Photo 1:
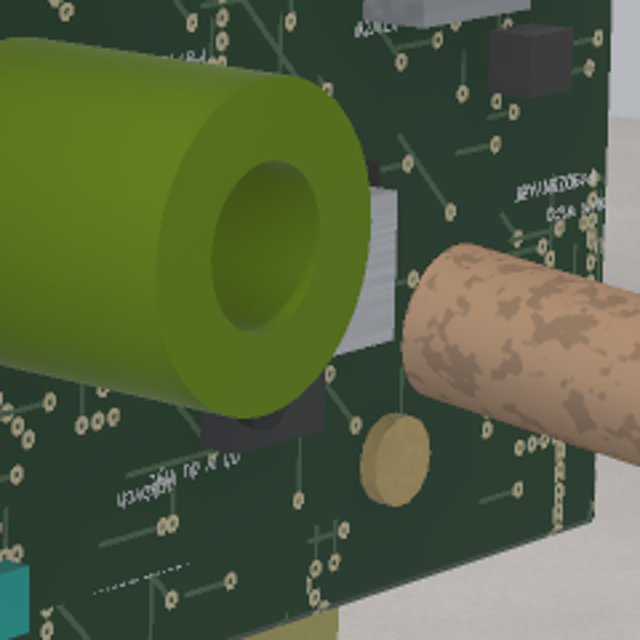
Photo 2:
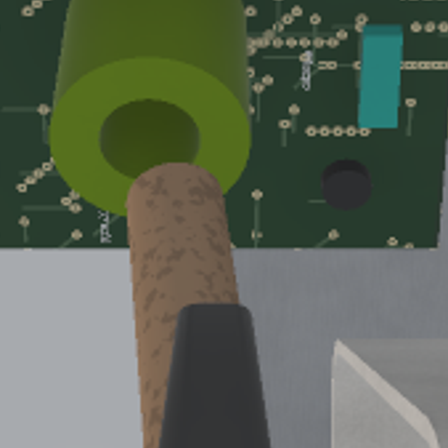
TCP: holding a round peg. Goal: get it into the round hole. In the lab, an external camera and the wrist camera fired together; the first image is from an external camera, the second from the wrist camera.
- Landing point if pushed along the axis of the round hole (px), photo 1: (288, 288)
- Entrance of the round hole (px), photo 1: (266, 247)
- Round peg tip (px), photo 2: (174, 201)
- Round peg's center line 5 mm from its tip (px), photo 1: (536, 347)
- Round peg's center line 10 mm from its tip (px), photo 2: (185, 292)
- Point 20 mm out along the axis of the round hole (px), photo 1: (612, 312)
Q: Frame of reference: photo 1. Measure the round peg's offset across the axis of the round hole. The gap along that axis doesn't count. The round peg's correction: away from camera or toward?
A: Toward the camera.
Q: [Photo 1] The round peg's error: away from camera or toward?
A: Away from the camera.
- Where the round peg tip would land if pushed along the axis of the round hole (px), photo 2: (177, 123)
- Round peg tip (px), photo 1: (450, 320)
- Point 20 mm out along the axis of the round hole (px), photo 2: (139, 313)
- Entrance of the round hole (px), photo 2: (149, 140)
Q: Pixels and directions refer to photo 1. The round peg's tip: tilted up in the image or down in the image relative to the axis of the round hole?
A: Up
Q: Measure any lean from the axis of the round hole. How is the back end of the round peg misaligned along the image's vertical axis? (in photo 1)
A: Tilted down
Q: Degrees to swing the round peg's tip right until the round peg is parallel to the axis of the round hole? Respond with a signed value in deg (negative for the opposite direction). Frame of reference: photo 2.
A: 5.7
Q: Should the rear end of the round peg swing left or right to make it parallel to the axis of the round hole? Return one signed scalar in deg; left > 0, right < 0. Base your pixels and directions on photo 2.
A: 5.7
